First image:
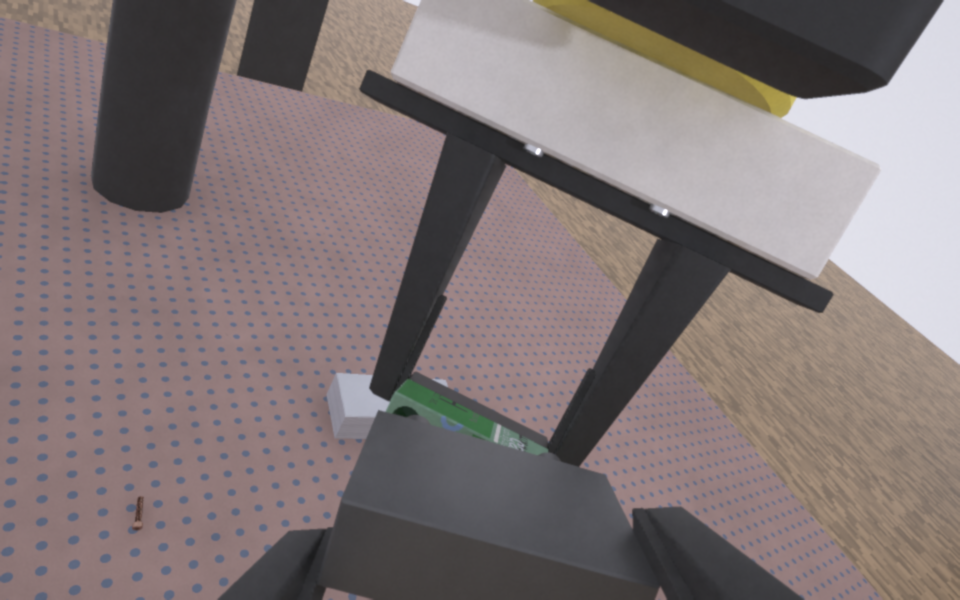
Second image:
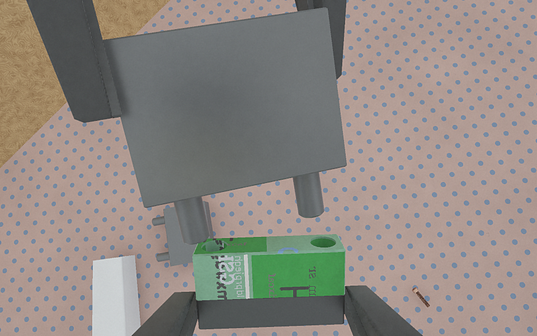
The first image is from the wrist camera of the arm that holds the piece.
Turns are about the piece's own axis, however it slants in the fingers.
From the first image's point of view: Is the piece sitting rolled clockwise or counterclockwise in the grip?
Clockwise

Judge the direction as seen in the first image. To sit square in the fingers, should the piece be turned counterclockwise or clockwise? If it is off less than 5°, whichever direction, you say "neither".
Counterclockwise

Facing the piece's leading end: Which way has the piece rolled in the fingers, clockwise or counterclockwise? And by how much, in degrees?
Counterclockwise, 20.4°

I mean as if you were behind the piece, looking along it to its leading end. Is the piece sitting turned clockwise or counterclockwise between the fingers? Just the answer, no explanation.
Clockwise
